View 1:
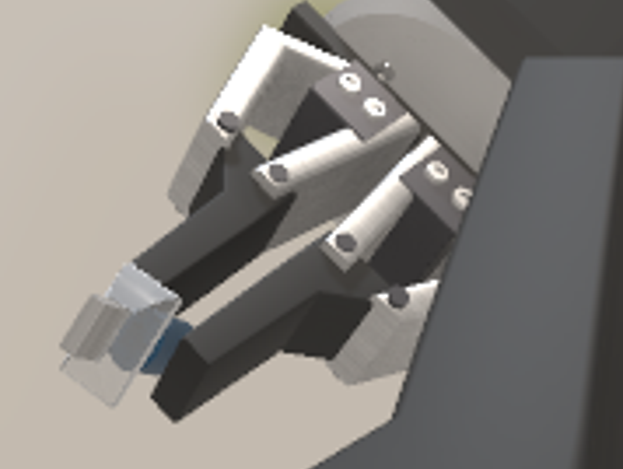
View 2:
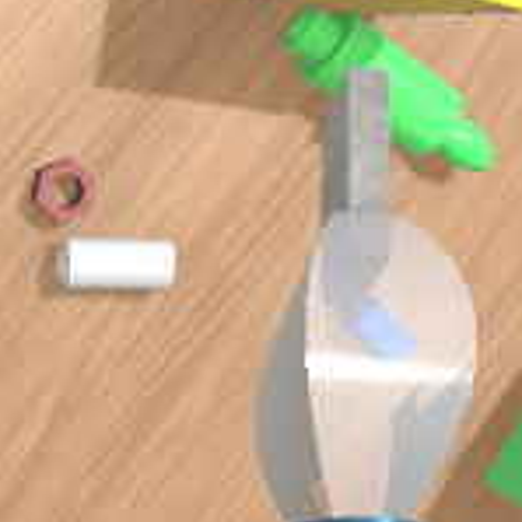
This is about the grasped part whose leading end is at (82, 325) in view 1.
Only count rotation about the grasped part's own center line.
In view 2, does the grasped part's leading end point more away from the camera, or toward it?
away
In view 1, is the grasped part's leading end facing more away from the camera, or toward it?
toward
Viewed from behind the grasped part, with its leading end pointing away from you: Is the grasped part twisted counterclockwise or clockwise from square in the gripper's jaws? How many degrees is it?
clockwise, 12°
